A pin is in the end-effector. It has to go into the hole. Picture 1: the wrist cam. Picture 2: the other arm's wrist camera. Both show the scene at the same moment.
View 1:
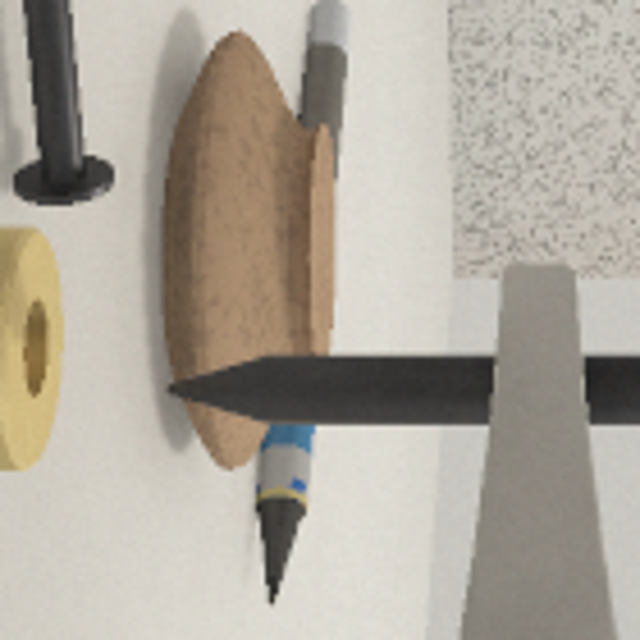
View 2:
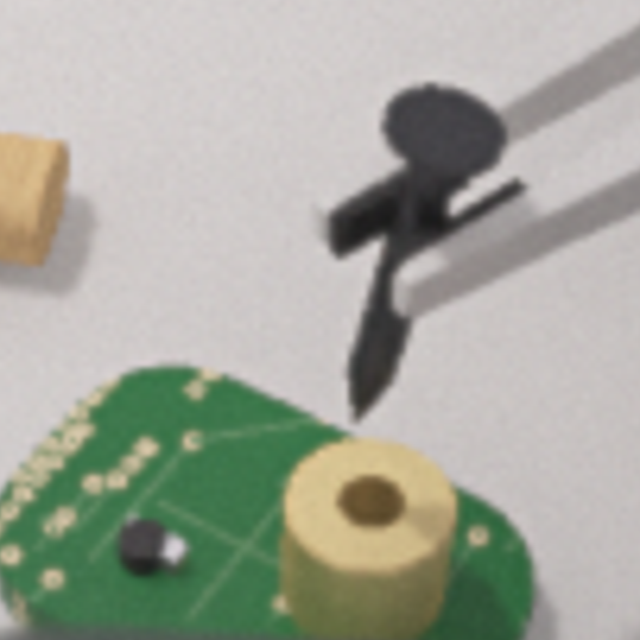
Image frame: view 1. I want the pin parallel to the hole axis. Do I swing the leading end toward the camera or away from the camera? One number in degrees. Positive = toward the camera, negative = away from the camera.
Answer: 8

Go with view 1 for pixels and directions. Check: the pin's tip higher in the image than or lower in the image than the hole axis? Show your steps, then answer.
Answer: Leading end at (169, 389), hole at (36, 347)
Gap along the axis ≈ 8.1 mm
Pushed straight in, it lands at (41, 389)
Its miss has a component of 41.5 px down in the image
Scale that way ≈ 16.09 px/mm
Offset = 41.5 / 16.09 = 2.6 mm
Answer: Lower
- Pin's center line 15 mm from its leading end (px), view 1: (401, 389)
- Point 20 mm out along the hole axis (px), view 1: (355, 347)
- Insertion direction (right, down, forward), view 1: [-1.00, 0.00, 0.00]
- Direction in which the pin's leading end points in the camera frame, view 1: [-0.99, 0.02, 0.14]
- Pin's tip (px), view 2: (355, 421)
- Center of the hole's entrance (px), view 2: (371, 502)
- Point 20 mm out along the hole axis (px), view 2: (388, 351)
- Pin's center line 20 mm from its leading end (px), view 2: (405, 259)
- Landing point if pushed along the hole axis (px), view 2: (350, 479)

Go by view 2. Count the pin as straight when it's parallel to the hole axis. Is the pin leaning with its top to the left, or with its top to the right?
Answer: Top to the right

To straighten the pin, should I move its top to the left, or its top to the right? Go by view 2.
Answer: Top to the left

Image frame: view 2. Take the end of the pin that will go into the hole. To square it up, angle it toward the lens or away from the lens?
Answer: Away from the lens

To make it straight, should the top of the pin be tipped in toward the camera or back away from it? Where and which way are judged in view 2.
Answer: It should be tipped 2 degrees in toward the camera.
